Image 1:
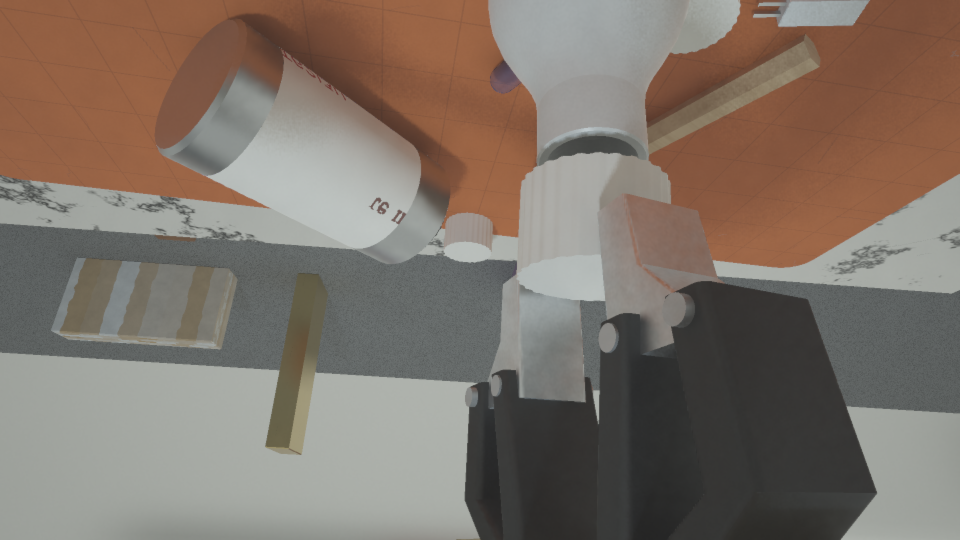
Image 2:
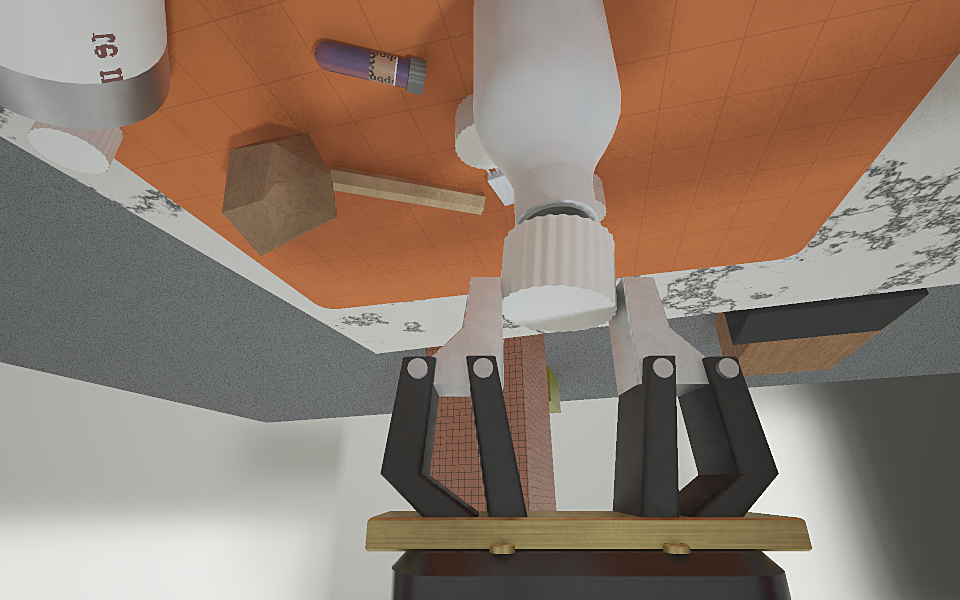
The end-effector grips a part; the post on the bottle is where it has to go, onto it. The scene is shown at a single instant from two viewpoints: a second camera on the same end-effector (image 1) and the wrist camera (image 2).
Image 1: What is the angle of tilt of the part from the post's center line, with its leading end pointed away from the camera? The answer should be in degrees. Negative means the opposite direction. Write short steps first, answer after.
Leading end at [593, 189]
20 mm back along its center line: [593, 277]
If it were straight, that would be at [596, 274]
The difference has a component of 3.4 px further from the camera
At about 1.92 px/mm, that's 3.4 / 1.92 = 1.8 mm
Its tail end leans asin(1.8 / 20) = 5° that way, so its leading end points nearer to the camera
So: -5

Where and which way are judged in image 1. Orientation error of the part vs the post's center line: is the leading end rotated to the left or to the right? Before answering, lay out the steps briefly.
Leading end at [593, 189]
20 mm back along its center line: [593, 277]
If it were straight, that would be at [596, 274]
The difference has a component of 3.8 px to the left
At about 5.01 px/mm, that's 3.8 / 5.01 = 0.8 mm
Its tail end leans asin(0.8 / 20) = 2° that way, so its leading end points to the right
So: right
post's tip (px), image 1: [591, 163]
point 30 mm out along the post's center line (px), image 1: [596, 290]
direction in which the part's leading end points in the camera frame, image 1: [0.07, -0.95, 0.31]
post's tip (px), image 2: [556, 227]
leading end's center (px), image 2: [557, 246]
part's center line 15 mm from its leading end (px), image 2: [556, 292]
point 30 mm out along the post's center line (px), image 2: [565, 320]
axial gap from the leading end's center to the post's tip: 6.5 mm
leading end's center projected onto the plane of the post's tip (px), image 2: [556, 227]
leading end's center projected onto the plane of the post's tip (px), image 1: [592, 163]

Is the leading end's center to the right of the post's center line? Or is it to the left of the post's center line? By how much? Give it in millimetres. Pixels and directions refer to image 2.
0.1 mm left
